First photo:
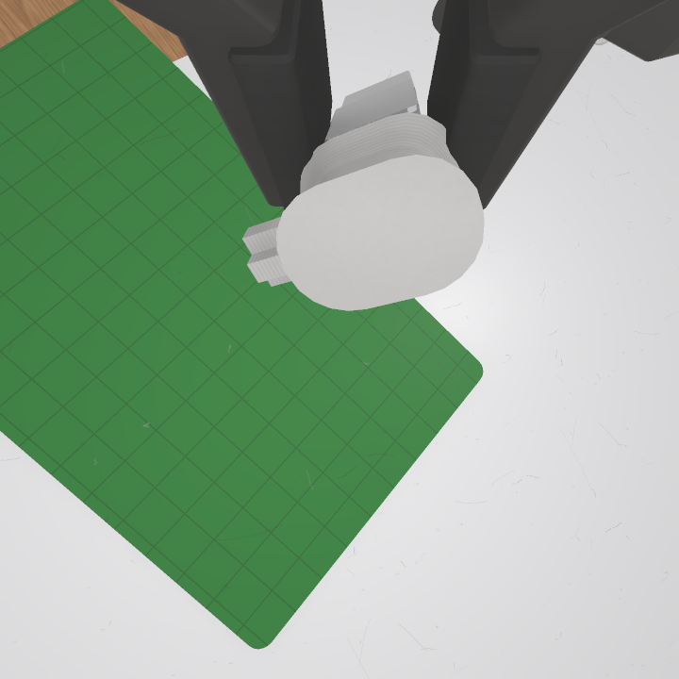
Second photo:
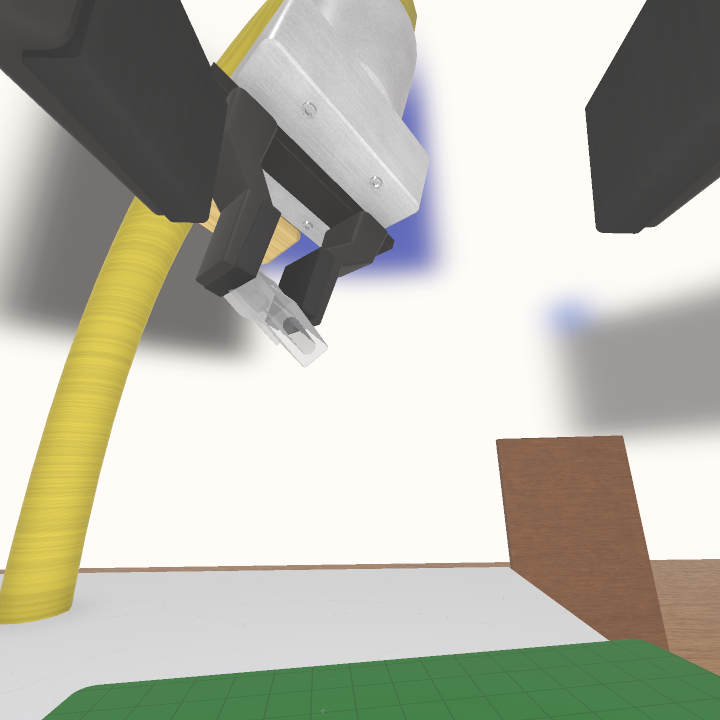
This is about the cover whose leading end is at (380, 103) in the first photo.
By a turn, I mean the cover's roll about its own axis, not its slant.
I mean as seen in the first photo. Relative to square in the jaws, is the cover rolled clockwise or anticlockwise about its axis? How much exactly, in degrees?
anticlockwise, 19°
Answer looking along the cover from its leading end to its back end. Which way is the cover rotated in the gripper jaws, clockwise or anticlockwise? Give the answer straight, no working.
clockwise
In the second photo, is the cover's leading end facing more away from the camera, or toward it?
toward
